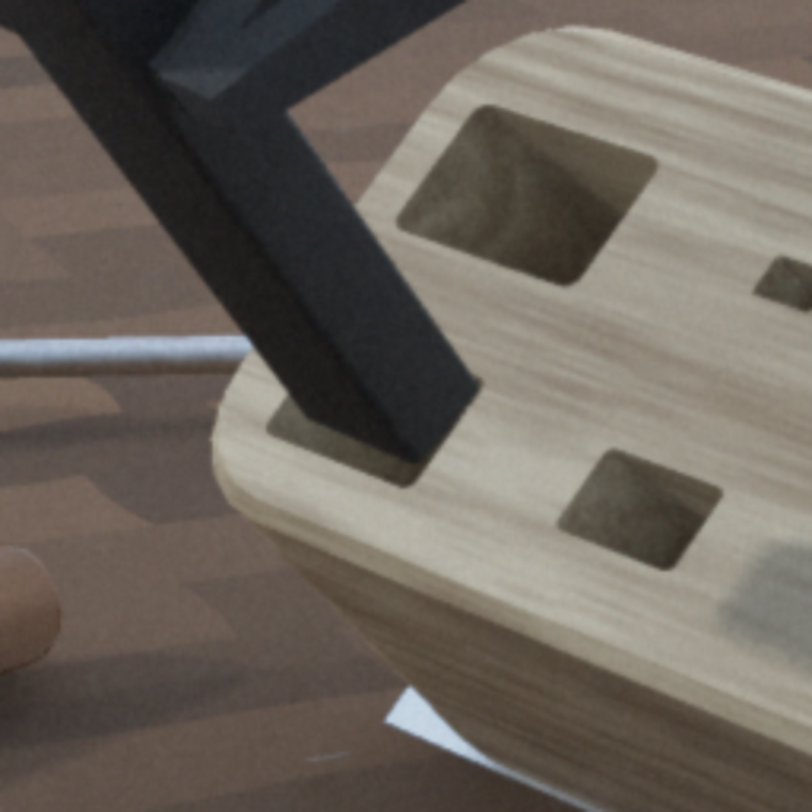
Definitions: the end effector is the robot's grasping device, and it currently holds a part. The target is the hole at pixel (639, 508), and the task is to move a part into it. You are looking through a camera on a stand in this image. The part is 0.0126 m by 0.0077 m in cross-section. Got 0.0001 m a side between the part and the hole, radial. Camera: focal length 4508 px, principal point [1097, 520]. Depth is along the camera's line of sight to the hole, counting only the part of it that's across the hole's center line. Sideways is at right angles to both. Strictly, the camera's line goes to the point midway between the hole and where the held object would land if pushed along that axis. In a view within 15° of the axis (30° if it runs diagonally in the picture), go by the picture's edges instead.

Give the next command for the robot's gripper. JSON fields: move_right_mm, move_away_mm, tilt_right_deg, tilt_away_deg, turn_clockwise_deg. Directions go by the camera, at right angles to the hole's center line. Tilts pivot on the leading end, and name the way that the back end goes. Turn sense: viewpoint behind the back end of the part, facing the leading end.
{"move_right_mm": 8.4, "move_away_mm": 2.8, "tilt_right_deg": -5, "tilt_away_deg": -2, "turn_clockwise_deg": -2}
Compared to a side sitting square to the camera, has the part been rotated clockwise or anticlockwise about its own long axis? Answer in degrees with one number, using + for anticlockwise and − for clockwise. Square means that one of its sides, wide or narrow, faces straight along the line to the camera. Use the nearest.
21
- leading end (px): [392, 401]
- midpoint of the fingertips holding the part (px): [88, 55]
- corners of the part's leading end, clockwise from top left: [368, 337], [484, 385], [416, 466], [301, 416]
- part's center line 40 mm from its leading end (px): [115, 20]
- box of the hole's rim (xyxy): [552, 445, 727, 574]
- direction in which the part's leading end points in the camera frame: [0.34, 0.60, 0.73]
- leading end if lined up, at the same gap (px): [464, 304]
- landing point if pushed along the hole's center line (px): [573, 601]
